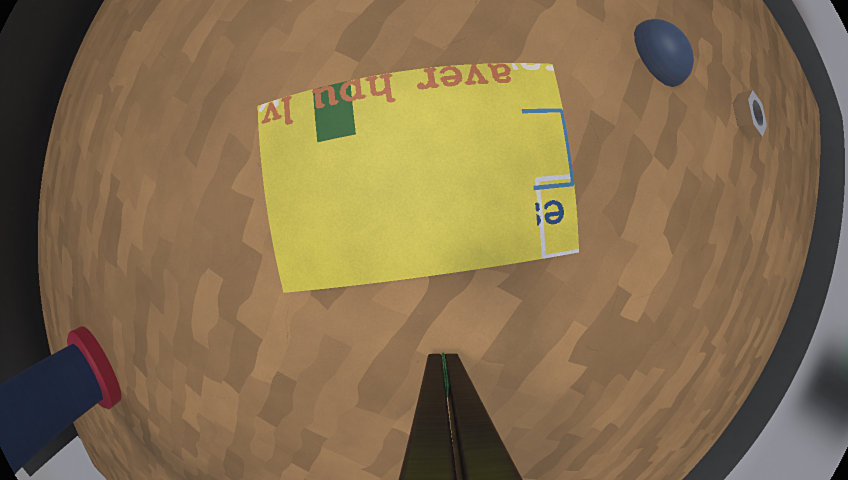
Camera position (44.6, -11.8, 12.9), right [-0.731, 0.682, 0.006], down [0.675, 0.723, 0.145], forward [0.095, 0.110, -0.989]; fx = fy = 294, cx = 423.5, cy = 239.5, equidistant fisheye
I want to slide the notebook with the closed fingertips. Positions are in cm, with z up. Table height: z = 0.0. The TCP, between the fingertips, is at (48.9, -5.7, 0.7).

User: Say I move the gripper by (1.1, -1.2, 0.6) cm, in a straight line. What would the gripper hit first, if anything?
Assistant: Nothing

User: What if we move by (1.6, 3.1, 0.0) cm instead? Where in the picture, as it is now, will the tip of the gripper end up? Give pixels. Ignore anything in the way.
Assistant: (457, 409)

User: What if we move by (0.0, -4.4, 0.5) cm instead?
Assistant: (373, 298)
